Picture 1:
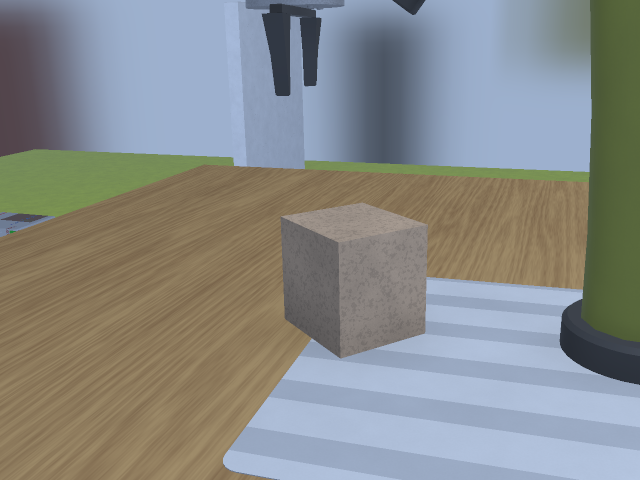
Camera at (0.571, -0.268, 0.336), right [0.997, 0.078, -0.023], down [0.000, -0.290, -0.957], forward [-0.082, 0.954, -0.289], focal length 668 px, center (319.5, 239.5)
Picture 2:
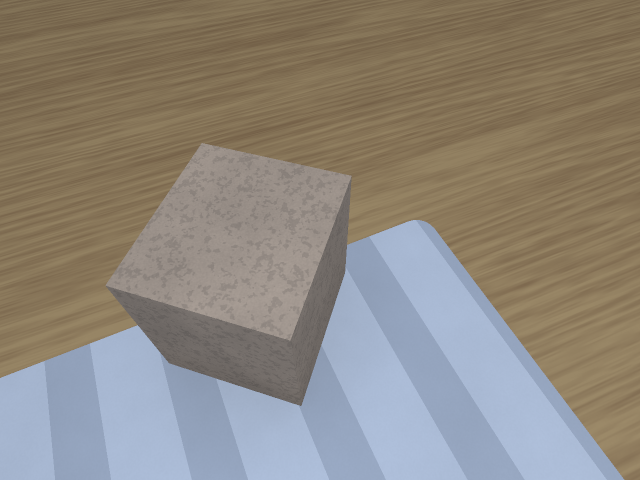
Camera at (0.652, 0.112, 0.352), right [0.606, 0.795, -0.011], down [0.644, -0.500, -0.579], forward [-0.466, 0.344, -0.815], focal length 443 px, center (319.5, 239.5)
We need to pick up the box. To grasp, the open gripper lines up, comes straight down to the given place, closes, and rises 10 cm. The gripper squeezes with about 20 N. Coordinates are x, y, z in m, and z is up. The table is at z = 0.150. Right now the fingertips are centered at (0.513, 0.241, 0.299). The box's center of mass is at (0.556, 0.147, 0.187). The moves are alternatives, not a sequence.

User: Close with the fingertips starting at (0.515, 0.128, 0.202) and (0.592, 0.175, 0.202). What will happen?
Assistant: It's held firmly, and lifts cleanly.

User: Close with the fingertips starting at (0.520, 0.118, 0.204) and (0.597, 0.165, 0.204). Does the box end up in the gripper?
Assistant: Yes

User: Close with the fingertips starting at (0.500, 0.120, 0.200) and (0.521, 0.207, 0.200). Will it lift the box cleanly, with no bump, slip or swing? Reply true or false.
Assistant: false
